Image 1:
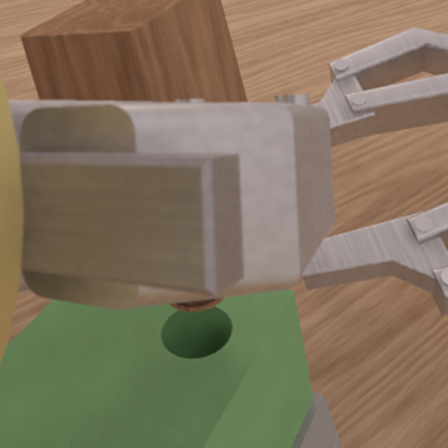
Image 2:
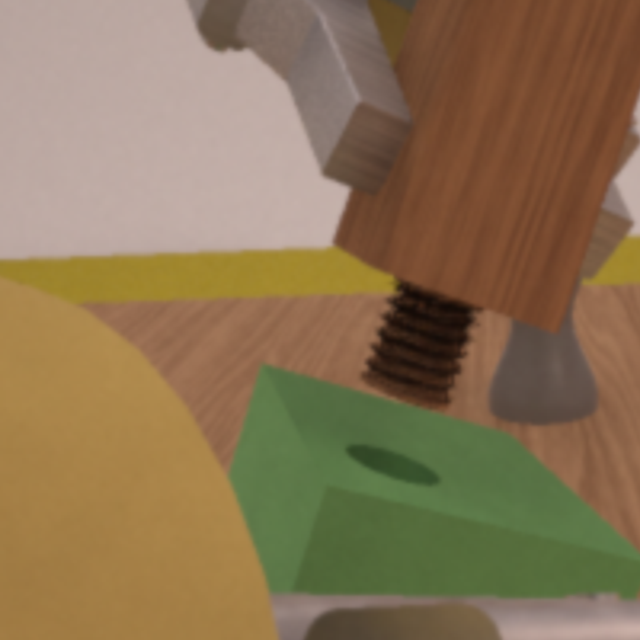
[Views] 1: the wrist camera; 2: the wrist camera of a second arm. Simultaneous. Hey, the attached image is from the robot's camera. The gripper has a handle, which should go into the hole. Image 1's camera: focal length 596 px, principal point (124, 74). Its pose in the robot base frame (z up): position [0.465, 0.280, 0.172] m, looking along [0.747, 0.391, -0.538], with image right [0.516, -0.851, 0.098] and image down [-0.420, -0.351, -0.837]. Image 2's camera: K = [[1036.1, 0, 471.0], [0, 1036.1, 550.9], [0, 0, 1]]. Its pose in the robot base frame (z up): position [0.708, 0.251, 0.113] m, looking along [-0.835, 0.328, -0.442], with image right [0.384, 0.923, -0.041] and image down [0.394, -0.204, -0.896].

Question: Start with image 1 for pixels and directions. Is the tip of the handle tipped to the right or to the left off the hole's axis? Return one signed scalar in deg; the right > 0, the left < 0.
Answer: 2
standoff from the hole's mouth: 12.2 mm
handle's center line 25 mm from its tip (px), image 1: (171, 194)
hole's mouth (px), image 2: (393, 464)
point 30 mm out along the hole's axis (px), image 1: (169, 221)

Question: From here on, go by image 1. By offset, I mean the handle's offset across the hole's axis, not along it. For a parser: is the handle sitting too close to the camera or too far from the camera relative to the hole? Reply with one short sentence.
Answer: It is too close to the camera.
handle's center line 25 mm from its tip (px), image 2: (456, 243)
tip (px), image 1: (197, 288)
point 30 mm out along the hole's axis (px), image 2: (453, 292)
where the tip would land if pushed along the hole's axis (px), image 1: (208, 330)
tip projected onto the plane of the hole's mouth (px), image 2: (380, 462)
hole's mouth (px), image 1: (196, 330)
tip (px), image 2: (403, 394)
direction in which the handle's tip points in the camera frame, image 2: [-0.34, 0.90, 0.27]

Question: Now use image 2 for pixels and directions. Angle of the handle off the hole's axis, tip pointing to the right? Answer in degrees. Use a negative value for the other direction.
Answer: 0

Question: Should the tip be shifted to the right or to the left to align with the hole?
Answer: right
